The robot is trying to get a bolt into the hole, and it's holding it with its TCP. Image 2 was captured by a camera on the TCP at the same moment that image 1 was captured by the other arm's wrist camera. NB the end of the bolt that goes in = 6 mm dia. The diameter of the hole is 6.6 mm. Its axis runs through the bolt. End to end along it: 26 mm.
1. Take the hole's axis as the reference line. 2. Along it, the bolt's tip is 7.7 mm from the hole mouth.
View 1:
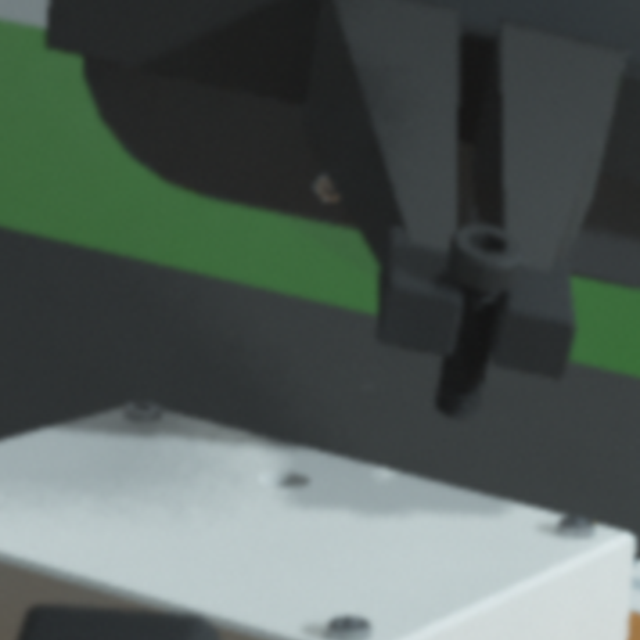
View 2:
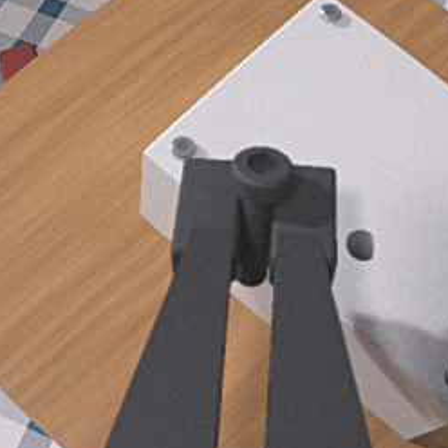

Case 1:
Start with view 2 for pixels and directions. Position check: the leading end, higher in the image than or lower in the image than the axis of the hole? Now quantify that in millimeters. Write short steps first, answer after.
Leading end at (250, 274), hole at (362, 245)
Gap along the axis ≈ 7.7 mm
Pushed straight in, it lands at (243, 289)
Its miss has a component of 50.3 px toward the bottom of the picture
Scale that way ≈ 5.05 px/mm
Offset = 50.3 / 5.05 = 10.0 mm
So: Lower, 10.0 mm
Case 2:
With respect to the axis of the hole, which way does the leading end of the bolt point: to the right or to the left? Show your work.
Leading end at (250, 274)
20 mm back along its center line: (260, 190)
If it were straight, that would be at (270, 230)
The difference has a component of 9.1 px to the left
At about 6.57 px/mm, that's 9.1 / 6.57 = 1.4 mm
Its rear end leans asin(1.4 / 20) = 4° that way, so its leading end points to the right
So: Right
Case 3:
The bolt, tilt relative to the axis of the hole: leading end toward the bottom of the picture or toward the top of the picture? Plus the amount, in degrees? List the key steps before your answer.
Leading end at (250, 274)
20 mm back along its center line: (260, 190)
If it were straight, that would be at (270, 230)
The difference has a component of 42.7 px toward the top of the picture
At about 6.08 px/mm, that's 42.7 / 6.08 = 7.0 mm
Its rear end leans asin(7.0 / 20) = 20° that way, so its leading end points toward the bottom of the picture
So: Down, 20°
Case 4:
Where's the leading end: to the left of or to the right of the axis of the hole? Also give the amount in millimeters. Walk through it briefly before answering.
Leading end at (250, 274), hole at (362, 245)
Gap along the axis ≈ 7.7 mm
Pushed straight in, it lands at (243, 289)
Its miss has a component of 119.8 px to the left
Scale that way ≈ 5.23 px/mm
Offset = 119.8 / 5.23 = 22.9 mm
So: Left, 22.9 mm
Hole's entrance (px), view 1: (284, 479)
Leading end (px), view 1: (456, 407)
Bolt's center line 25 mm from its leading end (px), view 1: (487, 246)
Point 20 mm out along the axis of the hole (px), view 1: (287, 325)
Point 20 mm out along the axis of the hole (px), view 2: (395, 201)
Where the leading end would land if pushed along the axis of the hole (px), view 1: (453, 463)
